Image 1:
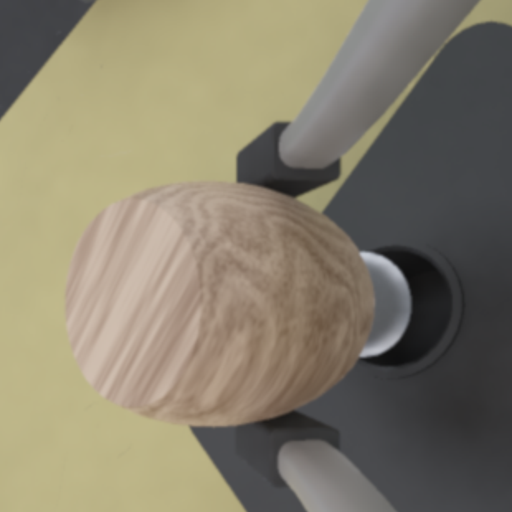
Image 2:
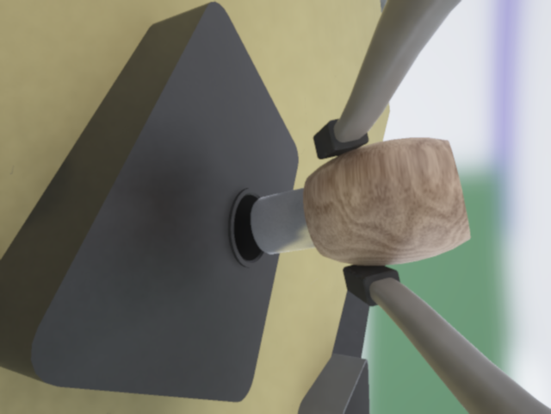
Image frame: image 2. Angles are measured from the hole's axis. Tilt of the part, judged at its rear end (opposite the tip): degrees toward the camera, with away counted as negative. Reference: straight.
2°
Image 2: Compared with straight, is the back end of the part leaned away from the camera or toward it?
Toward the camera
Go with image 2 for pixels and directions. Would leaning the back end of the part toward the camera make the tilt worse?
Yes
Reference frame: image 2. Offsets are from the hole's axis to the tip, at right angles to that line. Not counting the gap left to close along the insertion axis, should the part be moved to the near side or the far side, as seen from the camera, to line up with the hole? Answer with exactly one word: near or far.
near
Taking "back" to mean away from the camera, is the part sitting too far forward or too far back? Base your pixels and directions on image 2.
too far back
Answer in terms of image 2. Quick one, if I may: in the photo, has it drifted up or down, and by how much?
Up, 1 mm
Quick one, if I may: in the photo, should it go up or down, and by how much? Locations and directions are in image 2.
Down, 1 mm
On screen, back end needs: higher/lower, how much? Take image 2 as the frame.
Lower, 9°
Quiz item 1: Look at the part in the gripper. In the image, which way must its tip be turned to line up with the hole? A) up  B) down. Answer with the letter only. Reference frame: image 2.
A
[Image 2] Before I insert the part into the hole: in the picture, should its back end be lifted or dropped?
Dropped
